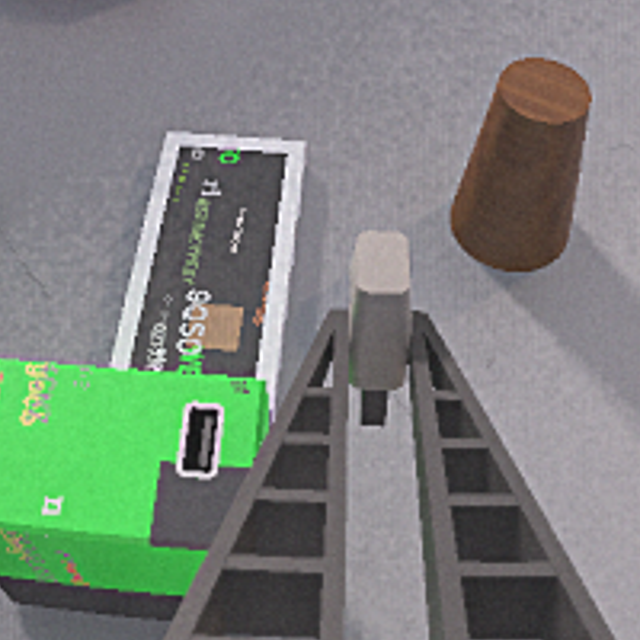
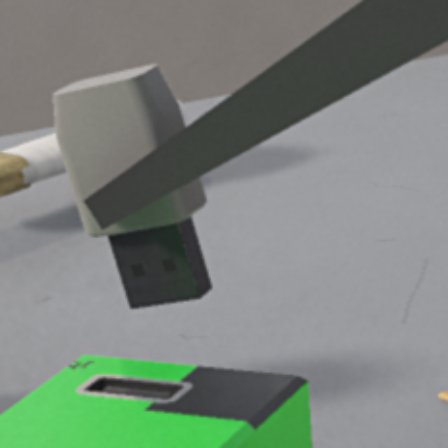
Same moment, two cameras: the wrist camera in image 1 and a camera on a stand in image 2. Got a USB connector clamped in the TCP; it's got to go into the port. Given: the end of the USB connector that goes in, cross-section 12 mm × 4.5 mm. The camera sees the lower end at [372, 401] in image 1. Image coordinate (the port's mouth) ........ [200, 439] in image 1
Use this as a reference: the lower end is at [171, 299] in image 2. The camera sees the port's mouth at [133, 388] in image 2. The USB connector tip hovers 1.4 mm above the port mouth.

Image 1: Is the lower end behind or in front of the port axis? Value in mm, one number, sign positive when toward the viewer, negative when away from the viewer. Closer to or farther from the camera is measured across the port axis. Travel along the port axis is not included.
-7
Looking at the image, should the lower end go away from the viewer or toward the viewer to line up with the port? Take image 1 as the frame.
Toward
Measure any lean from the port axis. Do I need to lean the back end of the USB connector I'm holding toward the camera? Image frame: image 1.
Yes.
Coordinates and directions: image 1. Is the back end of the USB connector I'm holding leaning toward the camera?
No.
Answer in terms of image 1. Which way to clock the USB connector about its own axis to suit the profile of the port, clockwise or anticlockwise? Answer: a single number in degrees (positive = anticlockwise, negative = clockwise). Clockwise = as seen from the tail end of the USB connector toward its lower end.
-1
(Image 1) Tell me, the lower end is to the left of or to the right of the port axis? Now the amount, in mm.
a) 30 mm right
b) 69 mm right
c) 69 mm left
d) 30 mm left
a
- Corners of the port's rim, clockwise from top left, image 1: [190, 406], [219, 408], [211, 473], [181, 471]
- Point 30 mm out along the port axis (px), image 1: [185, 348]
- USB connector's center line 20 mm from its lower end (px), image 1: [378, 320]
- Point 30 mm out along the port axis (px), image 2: [111, 163]
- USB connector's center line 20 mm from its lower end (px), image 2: [131, 167]
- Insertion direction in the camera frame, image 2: [0.07, 0.91, 0.42]
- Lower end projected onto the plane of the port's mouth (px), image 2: [172, 308]
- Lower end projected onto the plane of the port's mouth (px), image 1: [372, 404]
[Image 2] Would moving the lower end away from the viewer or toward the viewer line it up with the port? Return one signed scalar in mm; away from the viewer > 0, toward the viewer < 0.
-30
